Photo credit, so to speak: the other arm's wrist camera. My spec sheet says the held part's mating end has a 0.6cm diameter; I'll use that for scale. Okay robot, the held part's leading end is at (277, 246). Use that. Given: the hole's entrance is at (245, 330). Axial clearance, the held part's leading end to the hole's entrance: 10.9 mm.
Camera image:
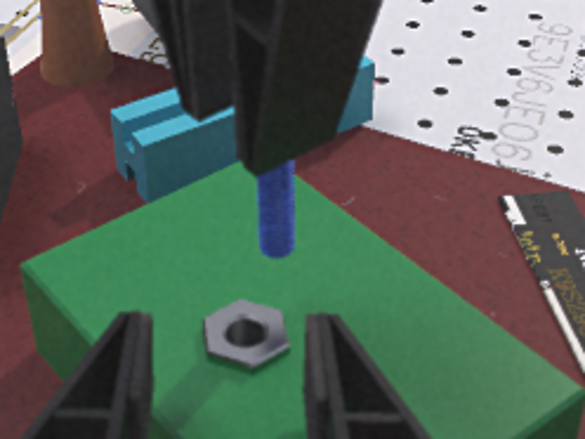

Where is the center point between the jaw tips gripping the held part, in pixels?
(256, 123)

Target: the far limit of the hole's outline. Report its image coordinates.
(245, 316)

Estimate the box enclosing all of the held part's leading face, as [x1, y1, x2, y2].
[259, 233, 294, 259]

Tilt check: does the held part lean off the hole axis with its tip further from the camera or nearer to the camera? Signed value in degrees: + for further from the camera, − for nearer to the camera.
6

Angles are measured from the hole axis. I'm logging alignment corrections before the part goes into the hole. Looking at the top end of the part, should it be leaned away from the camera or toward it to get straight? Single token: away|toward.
away

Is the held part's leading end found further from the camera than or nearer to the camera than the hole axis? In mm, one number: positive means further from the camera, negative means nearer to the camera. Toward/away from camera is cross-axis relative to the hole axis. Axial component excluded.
8.2

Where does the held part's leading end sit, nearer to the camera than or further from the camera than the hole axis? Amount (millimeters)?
further, 8.2 mm

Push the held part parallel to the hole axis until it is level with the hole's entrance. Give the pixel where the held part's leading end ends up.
(277, 295)

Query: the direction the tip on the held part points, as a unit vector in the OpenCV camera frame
[0.05, 0.73, 0.68]
